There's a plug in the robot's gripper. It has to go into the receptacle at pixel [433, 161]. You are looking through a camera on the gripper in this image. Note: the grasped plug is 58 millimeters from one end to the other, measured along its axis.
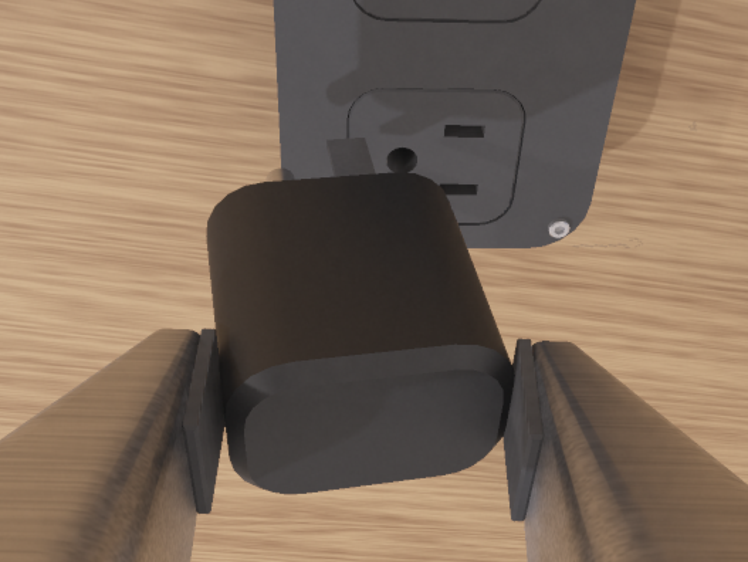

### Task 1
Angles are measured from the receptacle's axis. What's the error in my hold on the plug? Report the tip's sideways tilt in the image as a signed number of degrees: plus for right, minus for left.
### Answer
-8°

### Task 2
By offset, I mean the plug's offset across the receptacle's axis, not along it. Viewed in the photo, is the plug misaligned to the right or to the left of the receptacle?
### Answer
Left

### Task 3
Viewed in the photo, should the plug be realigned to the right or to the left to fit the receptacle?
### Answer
Right

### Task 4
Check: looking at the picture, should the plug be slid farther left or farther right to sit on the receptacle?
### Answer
Farther right

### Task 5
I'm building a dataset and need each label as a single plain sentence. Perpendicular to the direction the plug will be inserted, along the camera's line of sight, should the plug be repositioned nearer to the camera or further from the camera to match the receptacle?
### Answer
It should be repositioned further from the camera.
